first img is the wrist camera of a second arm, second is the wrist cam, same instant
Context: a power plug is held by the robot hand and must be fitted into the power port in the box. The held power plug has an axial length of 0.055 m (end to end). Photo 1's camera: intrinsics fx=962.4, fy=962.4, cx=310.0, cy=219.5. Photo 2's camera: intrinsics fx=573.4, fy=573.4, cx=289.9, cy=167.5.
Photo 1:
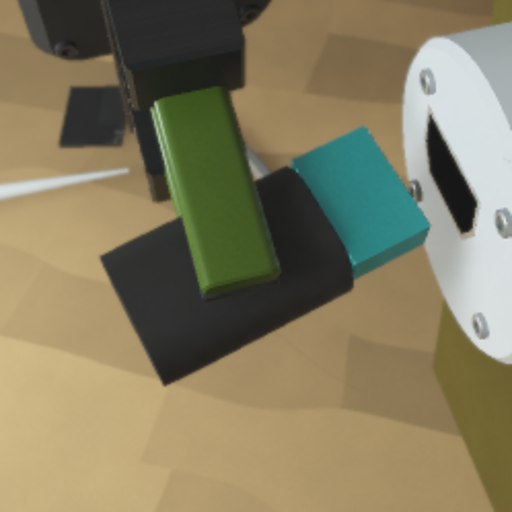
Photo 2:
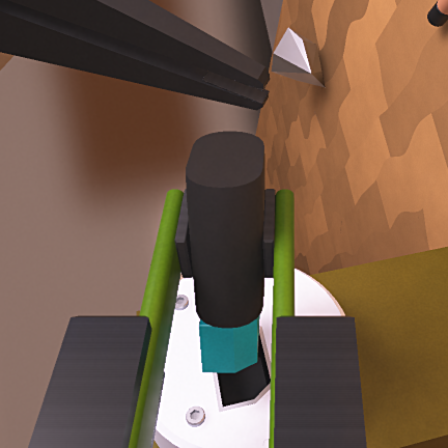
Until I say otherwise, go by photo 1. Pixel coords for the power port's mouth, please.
(449, 179)
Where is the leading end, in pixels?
(393, 190)
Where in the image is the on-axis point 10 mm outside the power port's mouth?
(400, 191)
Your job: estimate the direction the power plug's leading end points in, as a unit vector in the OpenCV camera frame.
[0.87, -0.43, 0.23]
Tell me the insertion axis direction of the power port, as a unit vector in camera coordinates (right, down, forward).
[0.96, -0.23, 0.17]
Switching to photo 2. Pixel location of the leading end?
(233, 338)
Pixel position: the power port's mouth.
(240, 360)
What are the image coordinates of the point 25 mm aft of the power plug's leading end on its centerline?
(230, 264)
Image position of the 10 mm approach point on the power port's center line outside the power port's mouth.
(238, 341)
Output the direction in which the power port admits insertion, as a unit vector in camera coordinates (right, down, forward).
[0.00, 0.74, 0.67]
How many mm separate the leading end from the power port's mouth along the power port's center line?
12 mm
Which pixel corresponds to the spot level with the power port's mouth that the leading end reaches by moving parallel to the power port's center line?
(236, 360)
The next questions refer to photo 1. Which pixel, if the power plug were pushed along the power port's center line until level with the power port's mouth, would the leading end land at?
(450, 176)
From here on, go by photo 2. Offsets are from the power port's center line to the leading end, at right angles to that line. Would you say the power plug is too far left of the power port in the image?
Yes
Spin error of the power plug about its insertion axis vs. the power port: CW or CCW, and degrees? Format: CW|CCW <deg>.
CW 14
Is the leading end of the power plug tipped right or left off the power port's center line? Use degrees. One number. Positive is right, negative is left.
-3
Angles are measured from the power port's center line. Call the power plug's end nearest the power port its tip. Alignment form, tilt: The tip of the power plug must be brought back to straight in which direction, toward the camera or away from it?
The tip must be brought back 13° away from the camera.
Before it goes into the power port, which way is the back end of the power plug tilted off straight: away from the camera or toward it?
The back end is tilted 13° away from the camera.
